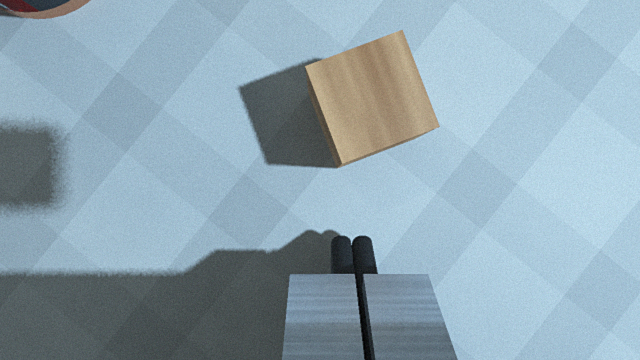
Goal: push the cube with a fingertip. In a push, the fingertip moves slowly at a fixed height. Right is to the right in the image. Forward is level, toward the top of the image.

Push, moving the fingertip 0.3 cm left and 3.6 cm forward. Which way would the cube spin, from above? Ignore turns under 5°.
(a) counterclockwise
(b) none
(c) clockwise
c
